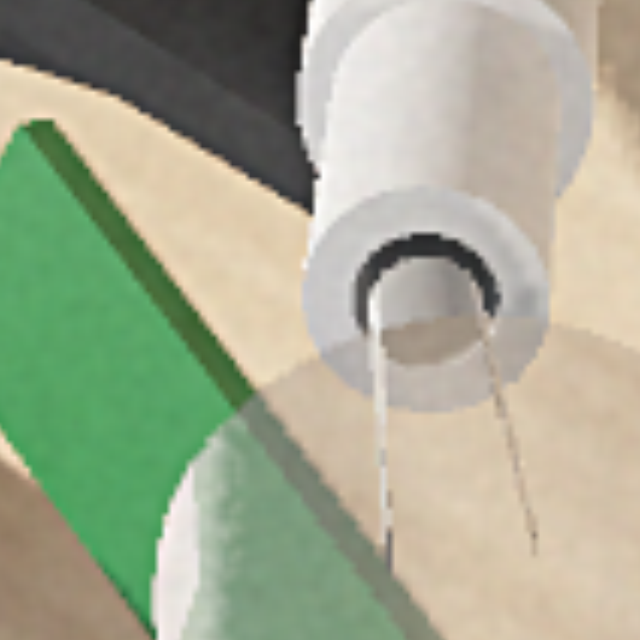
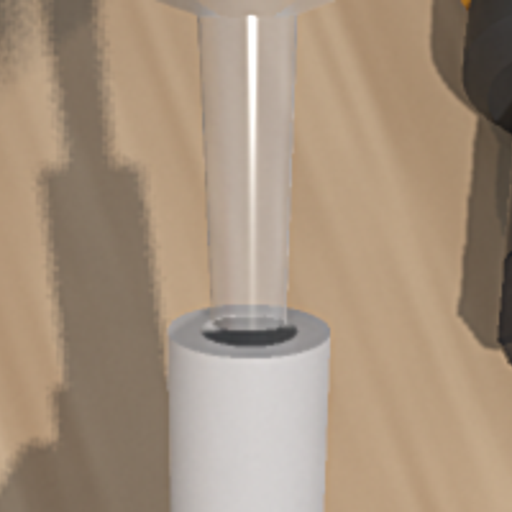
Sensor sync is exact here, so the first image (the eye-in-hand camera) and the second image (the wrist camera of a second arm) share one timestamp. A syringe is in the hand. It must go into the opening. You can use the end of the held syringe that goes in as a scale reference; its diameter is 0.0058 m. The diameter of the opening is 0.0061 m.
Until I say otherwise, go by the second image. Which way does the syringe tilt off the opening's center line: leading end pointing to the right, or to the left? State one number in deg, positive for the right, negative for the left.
0.9
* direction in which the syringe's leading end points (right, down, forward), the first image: [-0.09, -0.70, 0.71]
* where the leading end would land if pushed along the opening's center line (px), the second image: x=248, y=330
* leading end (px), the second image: x=248, y=323
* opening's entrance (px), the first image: x=426, y=302
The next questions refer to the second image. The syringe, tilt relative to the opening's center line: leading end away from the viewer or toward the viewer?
toward
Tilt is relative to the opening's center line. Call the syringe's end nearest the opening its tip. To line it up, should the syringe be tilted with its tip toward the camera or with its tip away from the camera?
Tilt it 7.8° with its tip away from the camera.
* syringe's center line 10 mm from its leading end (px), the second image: x=248, y=154
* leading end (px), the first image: x=425, y=306
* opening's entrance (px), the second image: x=249, y=330
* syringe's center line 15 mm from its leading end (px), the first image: x=455, y=507
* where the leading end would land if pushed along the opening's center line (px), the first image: x=426, y=301
